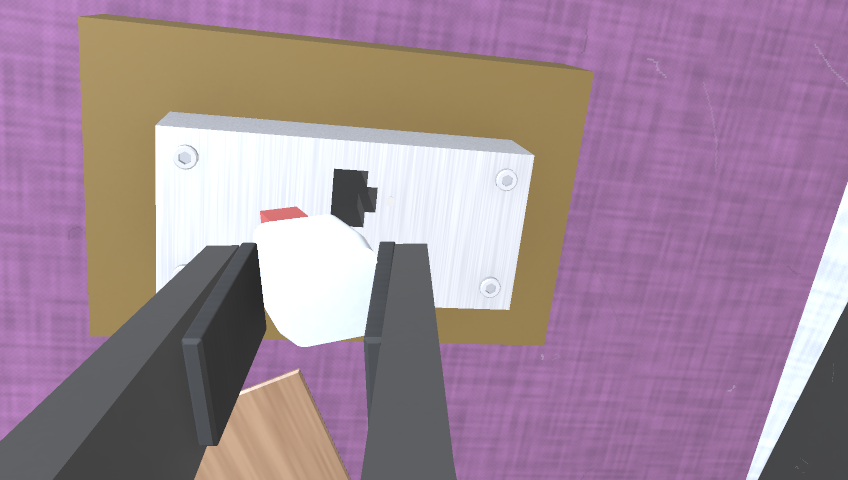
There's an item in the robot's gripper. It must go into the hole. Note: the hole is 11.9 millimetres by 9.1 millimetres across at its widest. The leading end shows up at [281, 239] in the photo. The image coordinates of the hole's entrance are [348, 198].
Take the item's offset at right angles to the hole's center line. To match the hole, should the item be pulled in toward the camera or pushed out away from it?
Pulled in

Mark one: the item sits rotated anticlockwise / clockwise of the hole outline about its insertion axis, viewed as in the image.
anticlockwise

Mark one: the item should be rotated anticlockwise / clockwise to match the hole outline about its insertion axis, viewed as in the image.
clockwise

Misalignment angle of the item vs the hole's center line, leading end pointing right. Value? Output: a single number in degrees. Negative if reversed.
-13.1

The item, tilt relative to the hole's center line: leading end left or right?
left

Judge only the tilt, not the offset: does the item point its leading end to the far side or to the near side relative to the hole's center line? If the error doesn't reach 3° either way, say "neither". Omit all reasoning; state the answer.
far side

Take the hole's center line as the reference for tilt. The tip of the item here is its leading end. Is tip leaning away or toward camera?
away
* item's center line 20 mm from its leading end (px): [307, 268]
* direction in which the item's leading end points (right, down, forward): [-0.39, -0.22, 0.89]
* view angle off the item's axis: 17.7°
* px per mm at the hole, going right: 5.0
